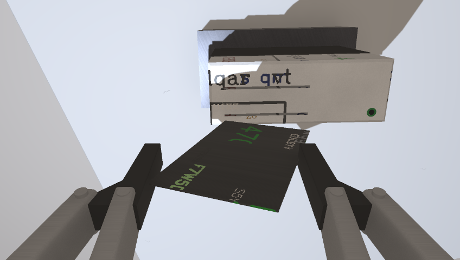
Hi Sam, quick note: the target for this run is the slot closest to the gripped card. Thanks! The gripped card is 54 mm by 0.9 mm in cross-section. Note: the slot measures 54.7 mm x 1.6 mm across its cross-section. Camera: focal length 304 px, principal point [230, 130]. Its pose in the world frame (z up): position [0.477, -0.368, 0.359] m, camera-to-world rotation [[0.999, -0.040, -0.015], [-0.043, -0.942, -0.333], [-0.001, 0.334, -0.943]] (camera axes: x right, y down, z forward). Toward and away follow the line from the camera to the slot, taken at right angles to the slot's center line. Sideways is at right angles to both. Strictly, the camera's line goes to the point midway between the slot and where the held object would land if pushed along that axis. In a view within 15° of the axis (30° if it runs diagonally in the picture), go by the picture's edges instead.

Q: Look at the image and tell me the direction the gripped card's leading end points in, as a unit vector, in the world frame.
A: [0.36, 0.00, -0.93]
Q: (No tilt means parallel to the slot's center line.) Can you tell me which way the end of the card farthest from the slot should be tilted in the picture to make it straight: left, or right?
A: Right
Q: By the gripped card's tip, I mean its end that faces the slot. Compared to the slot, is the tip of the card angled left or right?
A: Right.
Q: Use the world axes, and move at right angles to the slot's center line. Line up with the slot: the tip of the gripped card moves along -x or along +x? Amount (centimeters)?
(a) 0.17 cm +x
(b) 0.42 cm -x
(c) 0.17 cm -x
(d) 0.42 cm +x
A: a
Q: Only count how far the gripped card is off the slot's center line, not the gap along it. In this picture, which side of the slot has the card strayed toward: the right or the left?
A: It has strayed toward the left.
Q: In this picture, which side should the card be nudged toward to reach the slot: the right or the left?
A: It should be nudged toward the right.
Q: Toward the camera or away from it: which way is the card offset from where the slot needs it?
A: Away
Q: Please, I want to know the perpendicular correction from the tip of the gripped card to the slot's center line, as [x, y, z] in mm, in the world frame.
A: [1.7, 3.9, 0.0]
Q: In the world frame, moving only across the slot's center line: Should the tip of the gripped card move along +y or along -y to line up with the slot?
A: +y
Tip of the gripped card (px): [265, 125]
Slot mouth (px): [266, 114]
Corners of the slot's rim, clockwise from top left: [225, 114], [306, 112], [306, 114], [225, 116]
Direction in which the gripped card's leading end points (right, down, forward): [0.36, -0.32, 0.88]
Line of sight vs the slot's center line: 17.8°
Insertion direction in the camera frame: [0.00, -0.33, 0.94]
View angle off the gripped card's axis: 23.6°
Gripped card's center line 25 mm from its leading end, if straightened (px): [270, 140]
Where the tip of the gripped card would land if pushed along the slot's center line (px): [263, 120]
